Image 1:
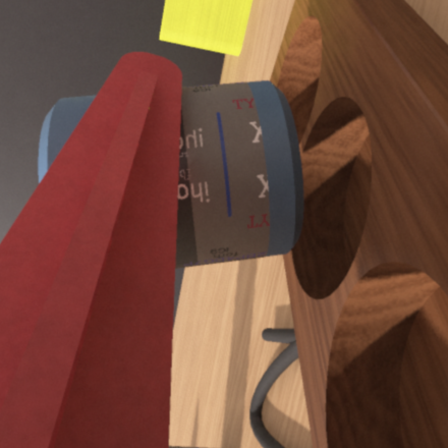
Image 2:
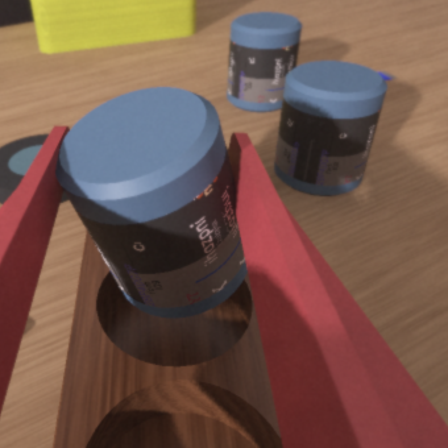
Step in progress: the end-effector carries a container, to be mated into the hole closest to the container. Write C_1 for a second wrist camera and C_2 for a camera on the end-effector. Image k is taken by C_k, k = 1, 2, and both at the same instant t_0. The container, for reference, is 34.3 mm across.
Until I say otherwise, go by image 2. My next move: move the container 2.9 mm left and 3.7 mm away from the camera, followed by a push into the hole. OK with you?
Not yet. That move goes the wrong way. Tilt the container's back end 14° right and 7° away from the camera, pivoting on its leading end. Shift the container 2.9 mm left and 3.7 mm towards the camera. Then slide it straight in.

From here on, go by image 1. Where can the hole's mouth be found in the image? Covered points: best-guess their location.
(323, 195)

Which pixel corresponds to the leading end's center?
(283, 165)

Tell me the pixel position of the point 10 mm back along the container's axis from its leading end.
(234, 171)

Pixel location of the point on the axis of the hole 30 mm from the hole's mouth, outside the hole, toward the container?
(174, 172)

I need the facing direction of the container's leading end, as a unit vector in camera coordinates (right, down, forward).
[0.99, -0.10, 0.11]

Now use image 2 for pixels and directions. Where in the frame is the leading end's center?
(184, 262)

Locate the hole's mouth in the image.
(173, 297)

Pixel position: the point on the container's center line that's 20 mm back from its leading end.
(162, 208)

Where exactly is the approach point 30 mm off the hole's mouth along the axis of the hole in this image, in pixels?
(171, 205)

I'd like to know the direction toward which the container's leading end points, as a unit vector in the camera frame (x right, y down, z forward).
[0.30, 0.72, 0.63]

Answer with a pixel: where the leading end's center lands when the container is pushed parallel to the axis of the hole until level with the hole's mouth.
(184, 286)

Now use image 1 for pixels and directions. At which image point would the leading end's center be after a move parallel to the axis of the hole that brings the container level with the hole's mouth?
(325, 172)

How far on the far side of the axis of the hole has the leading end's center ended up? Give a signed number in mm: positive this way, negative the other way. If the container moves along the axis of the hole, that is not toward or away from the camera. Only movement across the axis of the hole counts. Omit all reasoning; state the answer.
1.0

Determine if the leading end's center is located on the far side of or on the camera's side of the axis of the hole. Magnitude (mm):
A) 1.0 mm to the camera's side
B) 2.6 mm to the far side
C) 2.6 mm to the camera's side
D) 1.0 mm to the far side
D
